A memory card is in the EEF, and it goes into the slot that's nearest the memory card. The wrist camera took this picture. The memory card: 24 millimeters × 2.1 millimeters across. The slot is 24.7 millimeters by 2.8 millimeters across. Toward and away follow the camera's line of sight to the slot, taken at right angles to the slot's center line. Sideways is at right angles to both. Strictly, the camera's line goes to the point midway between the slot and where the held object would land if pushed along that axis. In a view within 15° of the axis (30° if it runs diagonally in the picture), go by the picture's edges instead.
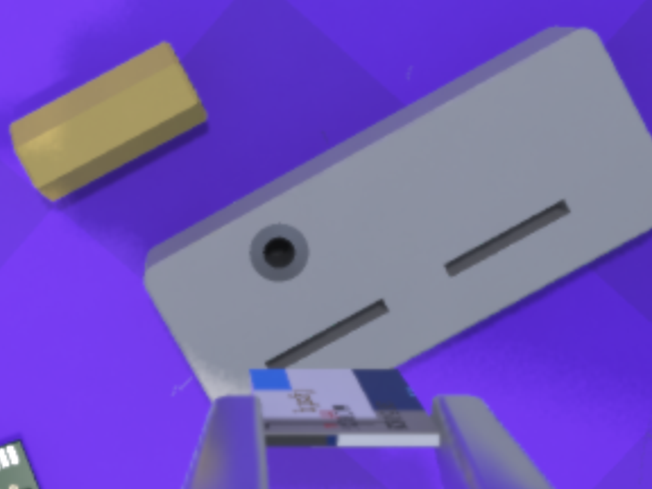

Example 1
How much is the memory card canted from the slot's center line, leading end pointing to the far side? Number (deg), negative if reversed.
+2
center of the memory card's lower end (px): (323, 375)
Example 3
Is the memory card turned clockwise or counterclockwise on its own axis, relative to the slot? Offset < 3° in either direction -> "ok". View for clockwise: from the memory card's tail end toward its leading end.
clockwise
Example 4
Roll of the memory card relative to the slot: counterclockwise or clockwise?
clockwise
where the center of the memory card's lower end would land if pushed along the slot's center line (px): (305, 329)
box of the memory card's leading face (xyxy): [248, 368, 397, 381]
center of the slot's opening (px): (326, 337)
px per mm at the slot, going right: 5.4
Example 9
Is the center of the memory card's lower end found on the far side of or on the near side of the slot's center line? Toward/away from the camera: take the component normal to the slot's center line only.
near side
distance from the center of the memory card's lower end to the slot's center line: 4.3 mm
